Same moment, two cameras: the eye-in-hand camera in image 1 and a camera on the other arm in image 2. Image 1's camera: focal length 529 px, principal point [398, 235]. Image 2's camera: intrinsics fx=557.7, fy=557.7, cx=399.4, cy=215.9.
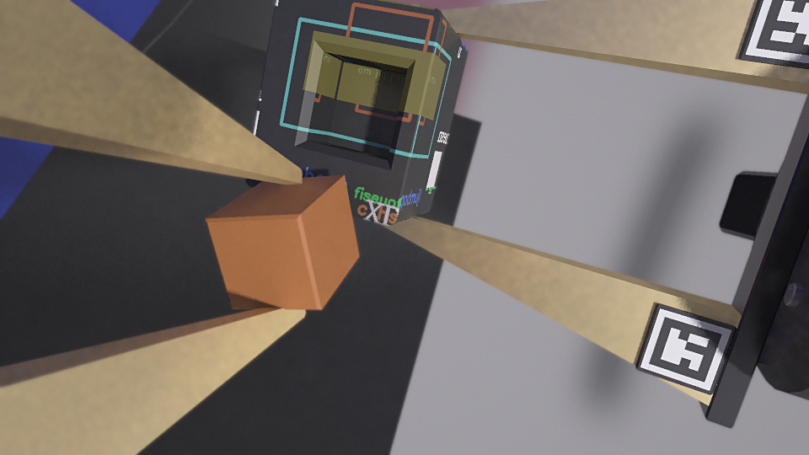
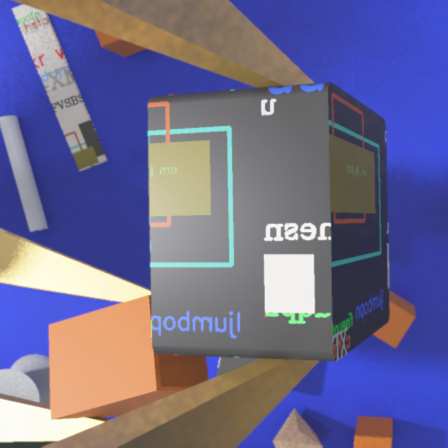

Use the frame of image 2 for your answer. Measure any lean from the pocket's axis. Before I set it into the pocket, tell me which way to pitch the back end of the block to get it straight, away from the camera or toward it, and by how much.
Away from the camera by 4°
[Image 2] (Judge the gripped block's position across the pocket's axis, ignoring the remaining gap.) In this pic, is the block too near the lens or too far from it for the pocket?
Too far
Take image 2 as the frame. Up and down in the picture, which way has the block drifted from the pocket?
Down
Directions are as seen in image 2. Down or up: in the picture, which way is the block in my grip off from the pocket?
down
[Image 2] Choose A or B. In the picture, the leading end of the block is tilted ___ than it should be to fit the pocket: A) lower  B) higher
B
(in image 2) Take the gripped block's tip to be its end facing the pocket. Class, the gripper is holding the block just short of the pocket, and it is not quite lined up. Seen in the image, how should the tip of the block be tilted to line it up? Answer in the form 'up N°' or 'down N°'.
down 16°
